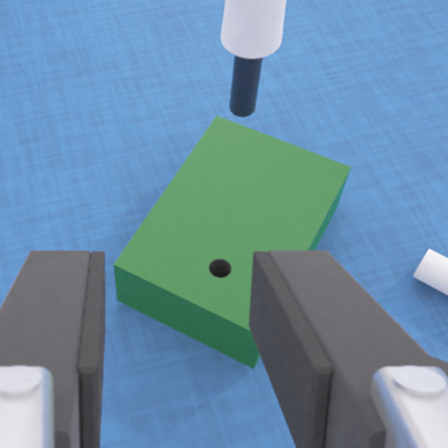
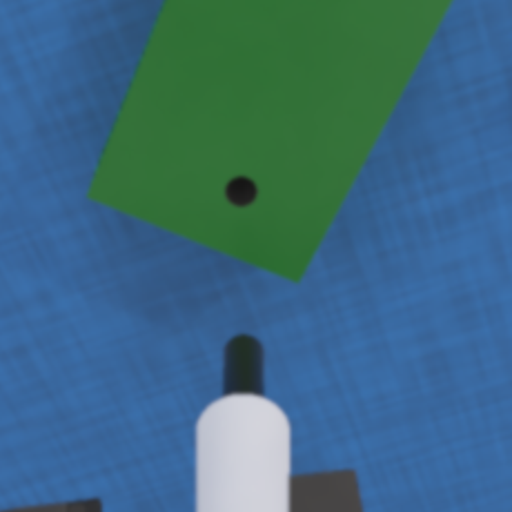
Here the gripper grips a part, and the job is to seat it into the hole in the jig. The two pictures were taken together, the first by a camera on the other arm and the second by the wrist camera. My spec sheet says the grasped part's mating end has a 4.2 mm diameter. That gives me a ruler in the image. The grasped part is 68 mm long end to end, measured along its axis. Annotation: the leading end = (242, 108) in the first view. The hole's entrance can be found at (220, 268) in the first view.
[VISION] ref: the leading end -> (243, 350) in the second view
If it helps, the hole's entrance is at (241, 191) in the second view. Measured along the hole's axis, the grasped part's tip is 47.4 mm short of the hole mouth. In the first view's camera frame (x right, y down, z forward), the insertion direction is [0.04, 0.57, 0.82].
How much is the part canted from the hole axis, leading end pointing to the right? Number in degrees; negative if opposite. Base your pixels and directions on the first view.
0

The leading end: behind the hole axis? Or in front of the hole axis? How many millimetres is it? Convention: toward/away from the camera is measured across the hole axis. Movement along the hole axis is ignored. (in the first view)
1.3 mm behind

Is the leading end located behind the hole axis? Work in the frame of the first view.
Yes
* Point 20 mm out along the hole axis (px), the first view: (227, 213)
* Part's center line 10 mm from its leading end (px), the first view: (248, 61)
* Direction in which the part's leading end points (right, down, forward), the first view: [0.05, 0.56, 0.82]
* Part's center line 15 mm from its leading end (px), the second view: (243, 435)
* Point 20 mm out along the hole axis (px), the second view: (241, 249)
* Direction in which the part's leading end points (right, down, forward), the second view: [0.00, -0.50, 0.87]
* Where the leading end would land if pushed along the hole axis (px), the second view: (241, 183)
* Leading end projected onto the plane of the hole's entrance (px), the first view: (220, 263)
